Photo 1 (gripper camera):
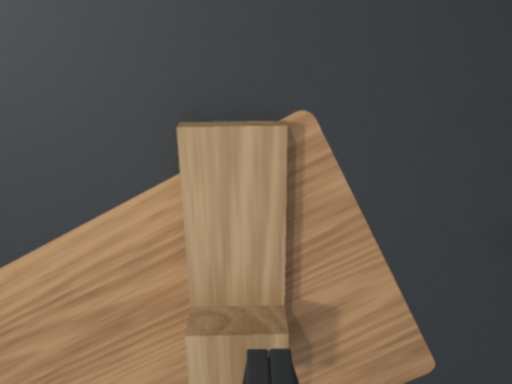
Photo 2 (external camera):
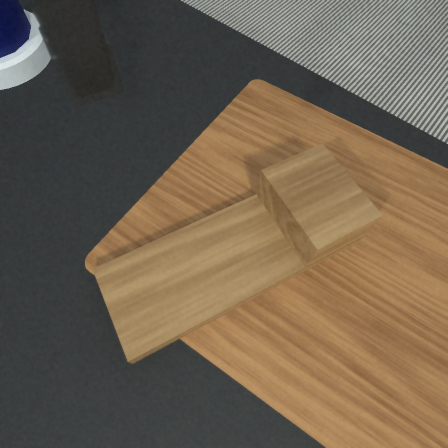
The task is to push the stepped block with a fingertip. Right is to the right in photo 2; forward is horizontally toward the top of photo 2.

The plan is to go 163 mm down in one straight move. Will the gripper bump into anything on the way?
Yes
